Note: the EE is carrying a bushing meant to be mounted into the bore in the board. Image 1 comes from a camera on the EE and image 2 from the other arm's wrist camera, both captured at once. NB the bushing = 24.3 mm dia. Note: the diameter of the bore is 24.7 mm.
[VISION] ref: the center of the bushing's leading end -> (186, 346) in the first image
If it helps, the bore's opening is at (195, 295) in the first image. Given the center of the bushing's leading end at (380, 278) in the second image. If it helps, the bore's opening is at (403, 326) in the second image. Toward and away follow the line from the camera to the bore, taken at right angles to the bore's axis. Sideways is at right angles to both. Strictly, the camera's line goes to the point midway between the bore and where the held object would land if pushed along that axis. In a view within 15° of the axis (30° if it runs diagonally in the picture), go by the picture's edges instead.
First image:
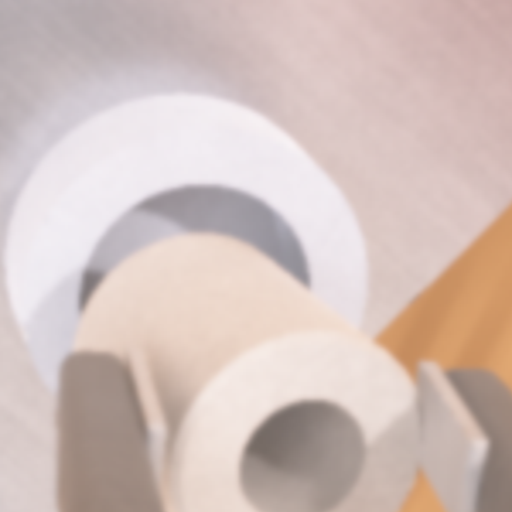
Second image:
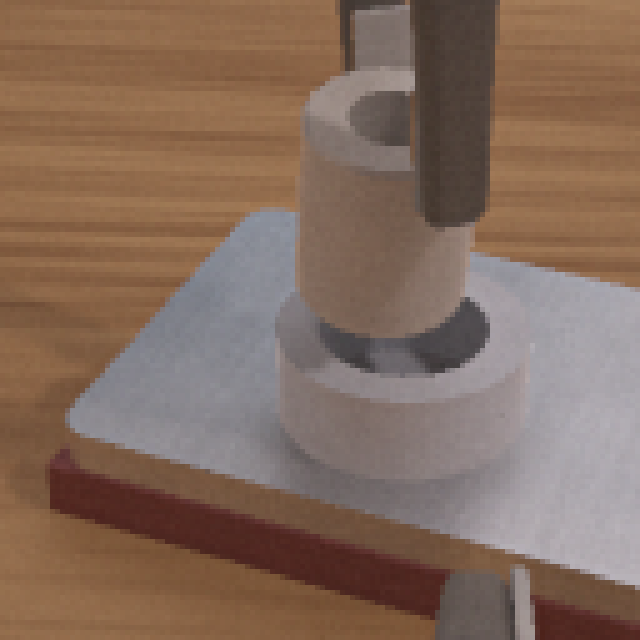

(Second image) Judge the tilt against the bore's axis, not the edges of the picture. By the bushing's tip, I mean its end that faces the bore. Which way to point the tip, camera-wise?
Toward the camera.

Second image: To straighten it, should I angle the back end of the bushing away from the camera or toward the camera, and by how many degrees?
Away from the camera, 9 degrees
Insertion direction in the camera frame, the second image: [-0.02, 0.79, 0.61]
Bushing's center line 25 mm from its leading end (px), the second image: (392, 134)

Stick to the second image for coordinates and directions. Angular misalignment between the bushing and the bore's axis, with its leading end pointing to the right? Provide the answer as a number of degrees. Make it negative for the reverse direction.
-3
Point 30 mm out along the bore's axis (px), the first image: (269, 411)
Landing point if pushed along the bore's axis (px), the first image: (171, 320)
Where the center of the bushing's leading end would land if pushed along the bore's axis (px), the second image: (380, 321)
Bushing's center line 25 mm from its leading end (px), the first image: (290, 449)
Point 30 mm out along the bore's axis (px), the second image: (408, 137)

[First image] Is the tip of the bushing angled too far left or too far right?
Too far left

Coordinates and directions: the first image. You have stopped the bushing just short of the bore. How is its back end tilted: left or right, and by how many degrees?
Right, 8°
